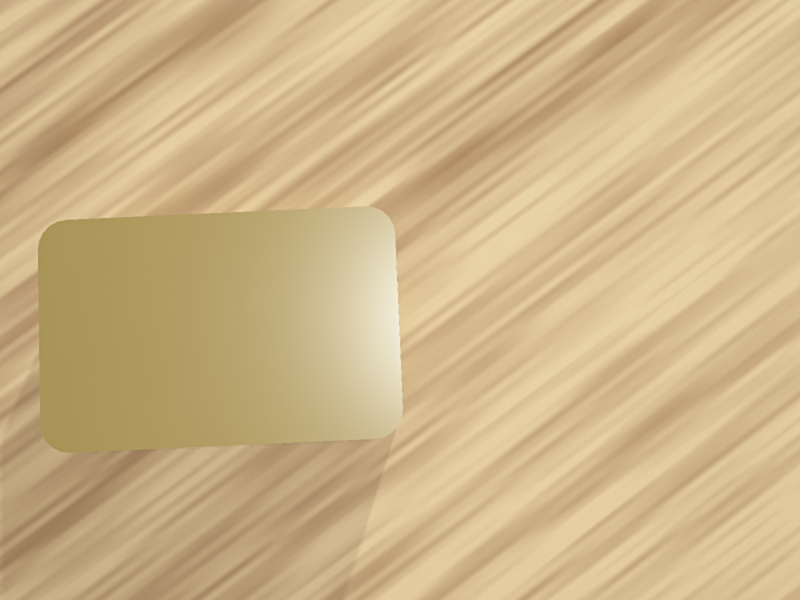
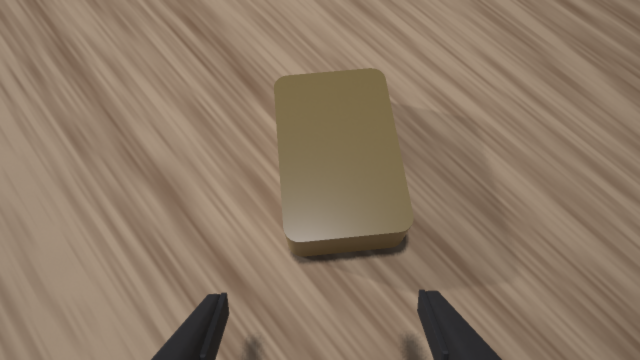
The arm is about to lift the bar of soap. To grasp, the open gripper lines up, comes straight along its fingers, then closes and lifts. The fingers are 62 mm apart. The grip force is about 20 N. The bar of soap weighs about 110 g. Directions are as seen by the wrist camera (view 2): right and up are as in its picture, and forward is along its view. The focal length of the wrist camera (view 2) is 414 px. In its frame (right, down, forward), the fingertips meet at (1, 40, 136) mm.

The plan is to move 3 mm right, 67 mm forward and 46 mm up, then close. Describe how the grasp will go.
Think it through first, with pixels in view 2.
Open fingertips: (264, 167) and (391, 165)
Their height above the table: 18 mm
Way in: a finger hits the bar of soap at (399, 184).
Answer: A finger hits the bar of soap on the way in.
